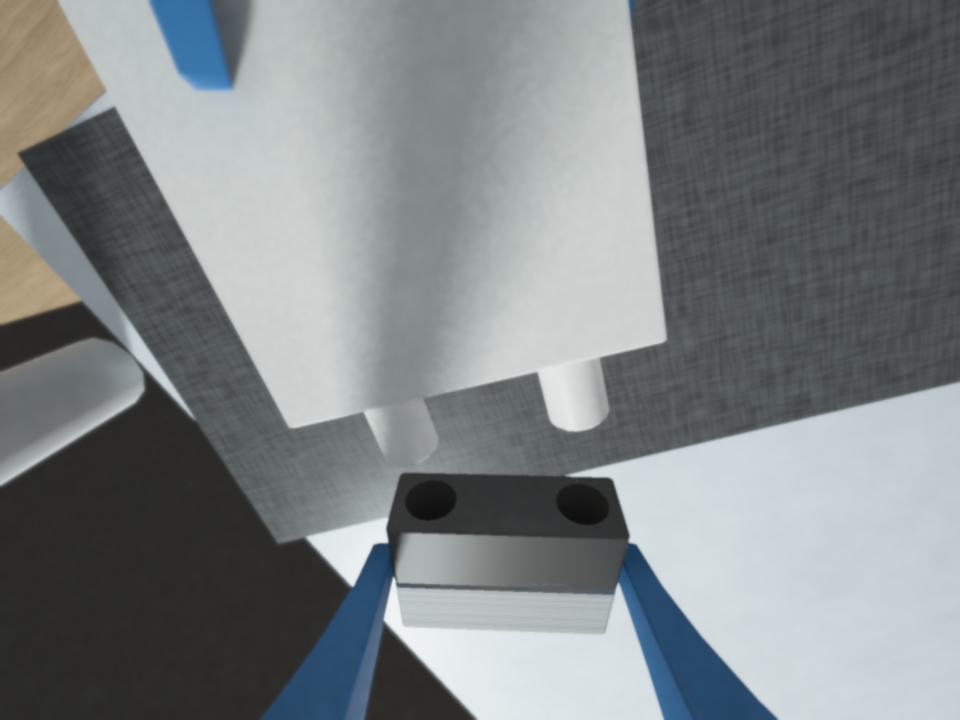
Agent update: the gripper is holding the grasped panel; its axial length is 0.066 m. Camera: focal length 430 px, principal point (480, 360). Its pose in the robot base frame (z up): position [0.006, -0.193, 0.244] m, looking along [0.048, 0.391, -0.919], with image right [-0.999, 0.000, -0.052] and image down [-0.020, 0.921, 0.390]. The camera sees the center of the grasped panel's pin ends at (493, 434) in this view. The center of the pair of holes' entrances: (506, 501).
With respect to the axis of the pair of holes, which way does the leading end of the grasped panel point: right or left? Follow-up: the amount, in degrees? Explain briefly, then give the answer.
Leading end at (493, 434)
50 mm back along its center line: (370, 45)
If it were straight, that would be at (499, 8)
The difference has a component of 136.9 px left
At about 10.13 px/mm, that's 136.9 / 10.13 = 13.5 mm
Its back end leans asin(13.5 / 50) = 16° that way, so its leading end points right
So: 16° right
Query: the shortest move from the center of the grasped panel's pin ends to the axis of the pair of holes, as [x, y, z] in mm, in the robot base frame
[-2.2, -0.2, -1.2]
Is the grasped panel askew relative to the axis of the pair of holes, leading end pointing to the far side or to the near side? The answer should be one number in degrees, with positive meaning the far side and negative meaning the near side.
-5
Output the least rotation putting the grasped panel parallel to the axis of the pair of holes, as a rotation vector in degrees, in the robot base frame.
[-5, -2, -16]
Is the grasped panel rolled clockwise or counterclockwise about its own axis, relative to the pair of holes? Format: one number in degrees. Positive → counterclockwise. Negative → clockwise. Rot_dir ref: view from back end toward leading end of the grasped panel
1
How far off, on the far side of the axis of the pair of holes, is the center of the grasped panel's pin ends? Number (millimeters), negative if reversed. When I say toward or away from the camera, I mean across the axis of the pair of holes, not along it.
-1.2
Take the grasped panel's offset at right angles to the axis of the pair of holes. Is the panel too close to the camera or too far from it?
Too close
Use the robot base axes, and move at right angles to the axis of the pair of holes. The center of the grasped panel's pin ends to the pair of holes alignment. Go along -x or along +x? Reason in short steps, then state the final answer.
Move right ≈ 2.2 mm, along [-1.00, 0.00, 0.01]
Move to the far side ≈ 1.2 mm, along [-0.01, -0.13, -0.99]
x: 2.2 × -1.0 + 1.2 × -0.01 = -2.2 mm
So: -x
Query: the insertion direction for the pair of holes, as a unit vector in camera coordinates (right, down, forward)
[0.01, 0.86, 0.50]
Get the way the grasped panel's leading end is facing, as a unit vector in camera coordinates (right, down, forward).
[0.27, 0.88, 0.39]
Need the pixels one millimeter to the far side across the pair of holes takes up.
4.6
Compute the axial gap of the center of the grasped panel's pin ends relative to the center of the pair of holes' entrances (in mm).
15.7
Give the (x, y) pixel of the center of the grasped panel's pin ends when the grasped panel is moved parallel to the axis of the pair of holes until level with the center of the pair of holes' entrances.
(493, 506)
